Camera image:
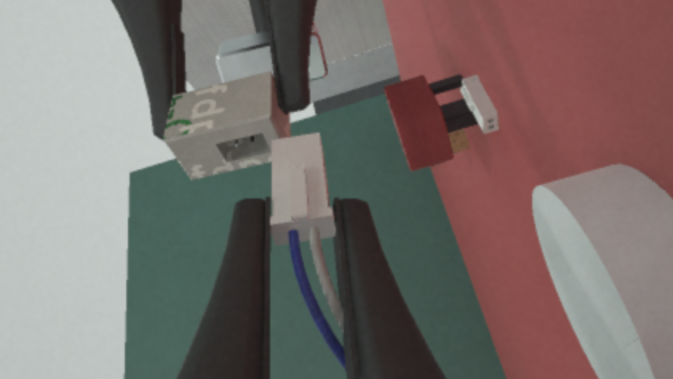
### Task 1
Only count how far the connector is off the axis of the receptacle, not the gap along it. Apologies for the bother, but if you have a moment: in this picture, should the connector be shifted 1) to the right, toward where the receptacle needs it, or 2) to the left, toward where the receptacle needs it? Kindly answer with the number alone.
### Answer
2
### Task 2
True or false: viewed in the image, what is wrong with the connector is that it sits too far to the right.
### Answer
True
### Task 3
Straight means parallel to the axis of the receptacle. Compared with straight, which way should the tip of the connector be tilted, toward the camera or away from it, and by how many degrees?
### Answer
Toward the camera, 3°
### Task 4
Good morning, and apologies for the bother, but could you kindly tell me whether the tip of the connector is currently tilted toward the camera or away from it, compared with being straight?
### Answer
Away
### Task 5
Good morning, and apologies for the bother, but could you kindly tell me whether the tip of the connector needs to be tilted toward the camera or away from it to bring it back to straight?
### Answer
Toward
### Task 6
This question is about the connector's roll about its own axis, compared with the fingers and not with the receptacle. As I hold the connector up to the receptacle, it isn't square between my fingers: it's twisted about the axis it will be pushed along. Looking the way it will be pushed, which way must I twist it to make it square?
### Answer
Clockwise
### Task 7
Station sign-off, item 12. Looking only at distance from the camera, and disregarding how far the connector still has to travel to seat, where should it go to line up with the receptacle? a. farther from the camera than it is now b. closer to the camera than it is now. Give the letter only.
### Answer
a
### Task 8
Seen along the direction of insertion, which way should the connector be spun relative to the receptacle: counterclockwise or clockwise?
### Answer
It should be spun counterclockwise.
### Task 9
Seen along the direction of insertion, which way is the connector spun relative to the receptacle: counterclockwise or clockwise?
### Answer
It's spun clockwise.
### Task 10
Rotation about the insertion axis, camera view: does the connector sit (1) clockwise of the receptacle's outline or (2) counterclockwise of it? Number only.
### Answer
1
